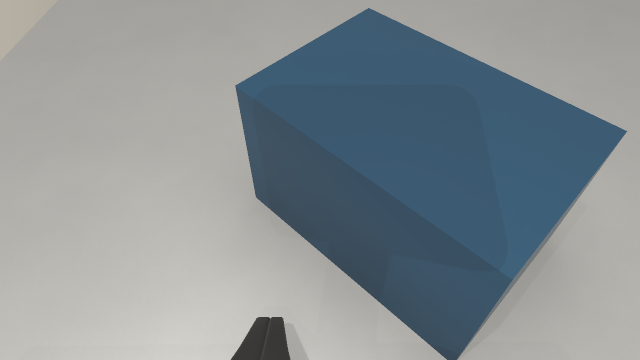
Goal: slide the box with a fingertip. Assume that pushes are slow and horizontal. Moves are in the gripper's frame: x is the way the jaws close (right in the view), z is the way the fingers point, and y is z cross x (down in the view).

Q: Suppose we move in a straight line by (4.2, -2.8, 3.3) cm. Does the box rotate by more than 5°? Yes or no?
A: No

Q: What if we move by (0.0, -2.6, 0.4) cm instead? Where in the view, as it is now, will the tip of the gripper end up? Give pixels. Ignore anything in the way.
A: (269, 242)
